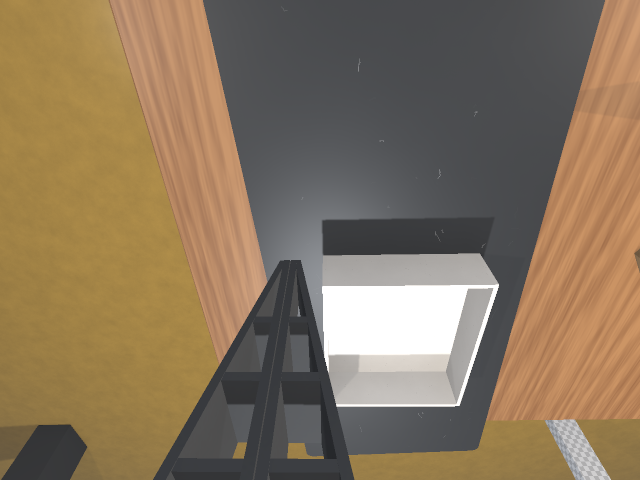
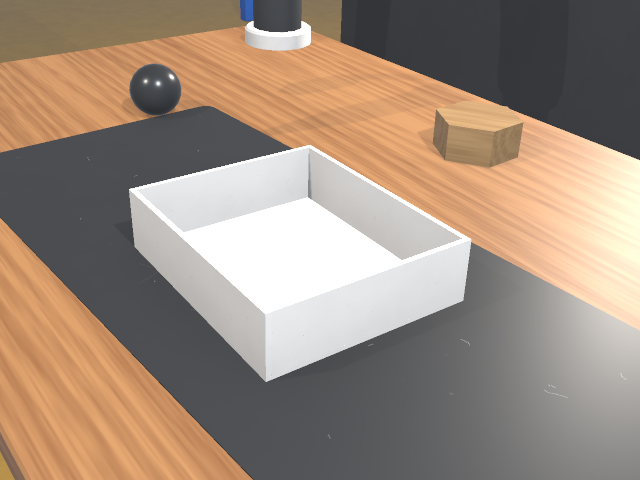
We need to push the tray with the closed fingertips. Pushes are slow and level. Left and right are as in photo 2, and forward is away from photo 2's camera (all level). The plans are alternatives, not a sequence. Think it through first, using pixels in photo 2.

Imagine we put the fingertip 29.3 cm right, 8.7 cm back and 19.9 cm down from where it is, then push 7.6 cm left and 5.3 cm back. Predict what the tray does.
Center of mass: (291, 254)
Path: (407, 218) to (307, 250)
Looking along the push, its line passes 0.1 cm right of the center of mass.
That leaves almost no lever to turn it.
Answer: It slides along with almost no turn.

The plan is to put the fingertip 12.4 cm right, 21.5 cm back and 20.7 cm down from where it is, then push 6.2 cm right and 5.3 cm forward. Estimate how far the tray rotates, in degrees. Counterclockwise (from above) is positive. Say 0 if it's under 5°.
Center of mass: (291, 254)
Path: (159, 317) to (262, 275)
Looking along the push, its line passes 0.3 cm left of the center of mass.
That leaves almost no lever to turn it.
Answer: 0

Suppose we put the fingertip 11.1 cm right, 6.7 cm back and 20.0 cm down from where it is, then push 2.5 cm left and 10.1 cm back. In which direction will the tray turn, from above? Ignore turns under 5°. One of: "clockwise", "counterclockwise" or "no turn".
Center of mass: (291, 254)
Path: (175, 203) to (115, 269)
Looking along the push, its line passes 11.1 cm right of the center of mass.
Pushing on the right turns it counterclockwise.
Answer: counterclockwise
